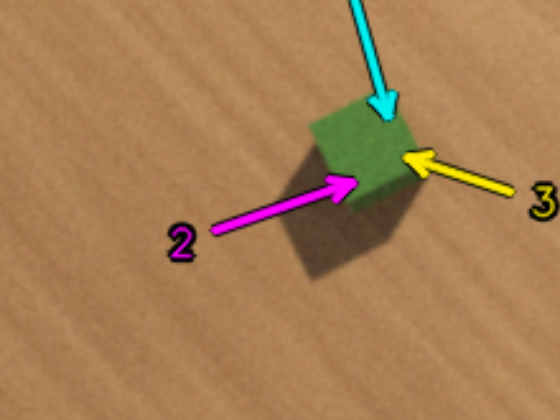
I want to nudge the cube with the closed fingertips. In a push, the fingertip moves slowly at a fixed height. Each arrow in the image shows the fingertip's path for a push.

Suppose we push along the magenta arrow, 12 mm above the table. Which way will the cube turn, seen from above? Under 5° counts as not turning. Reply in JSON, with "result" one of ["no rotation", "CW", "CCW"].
{"result": "CCW"}
